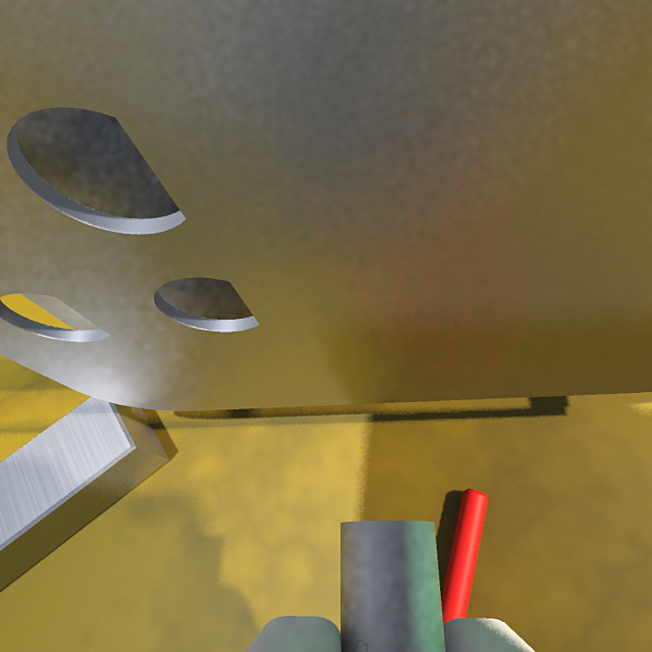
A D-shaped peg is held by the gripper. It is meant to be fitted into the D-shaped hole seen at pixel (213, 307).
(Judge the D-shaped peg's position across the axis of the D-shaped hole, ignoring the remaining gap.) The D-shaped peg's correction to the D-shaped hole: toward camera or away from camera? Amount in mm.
Toward camera, 6 mm.

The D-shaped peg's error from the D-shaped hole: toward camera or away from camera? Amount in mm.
Away from camera, 6 mm.

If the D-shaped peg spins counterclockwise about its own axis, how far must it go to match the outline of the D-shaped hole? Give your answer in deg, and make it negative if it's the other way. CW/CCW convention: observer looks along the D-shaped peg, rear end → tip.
11

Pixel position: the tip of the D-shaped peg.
[393, 523]

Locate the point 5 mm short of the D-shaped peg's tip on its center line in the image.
[396, 580]

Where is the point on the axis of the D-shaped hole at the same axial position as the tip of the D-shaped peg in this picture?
[183, 516]

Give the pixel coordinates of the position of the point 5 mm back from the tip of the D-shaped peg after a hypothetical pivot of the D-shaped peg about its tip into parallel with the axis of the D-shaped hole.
[396, 580]
